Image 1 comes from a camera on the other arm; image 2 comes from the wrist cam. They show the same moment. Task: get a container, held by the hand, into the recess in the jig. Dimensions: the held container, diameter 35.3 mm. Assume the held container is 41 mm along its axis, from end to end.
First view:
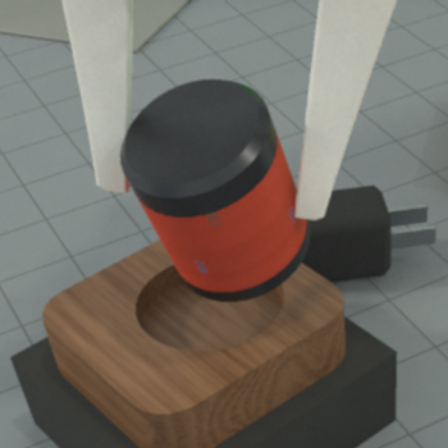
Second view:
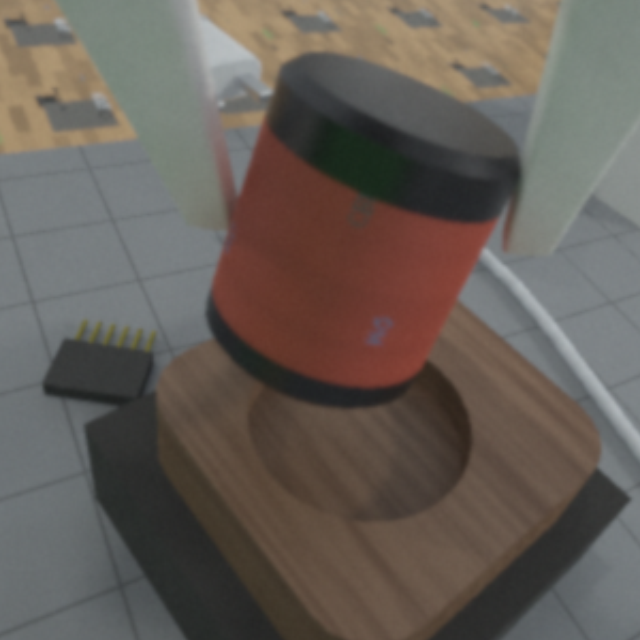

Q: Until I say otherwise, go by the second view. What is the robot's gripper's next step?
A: Tilt the container's top 8.6° left and 14.6° closer to the camera, pivoting on its leading end. Shift the container 11.5 mm right. Then push it straight in.
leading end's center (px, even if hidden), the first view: (245, 251)
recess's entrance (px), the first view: (209, 300)
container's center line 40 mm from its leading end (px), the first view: (192, 134)
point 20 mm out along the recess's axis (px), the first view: (199, 239)
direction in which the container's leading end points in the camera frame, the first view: [0.24, 0.45, 0.86]
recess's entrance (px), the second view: (362, 416)
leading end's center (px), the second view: (311, 341)
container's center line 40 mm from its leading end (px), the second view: (407, 110)
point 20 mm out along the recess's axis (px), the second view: (384, 342)
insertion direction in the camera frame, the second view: [-0.19, 0.70, 0.68]
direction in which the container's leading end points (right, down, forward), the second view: [-0.37, 0.80, 0.47]
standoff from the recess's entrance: 16.6 mm
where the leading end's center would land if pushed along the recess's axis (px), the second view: (299, 403)
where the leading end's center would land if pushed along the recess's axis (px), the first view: (251, 302)
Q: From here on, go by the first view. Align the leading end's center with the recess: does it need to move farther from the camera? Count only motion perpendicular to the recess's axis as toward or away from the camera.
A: yes
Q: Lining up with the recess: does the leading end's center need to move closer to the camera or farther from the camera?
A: farther
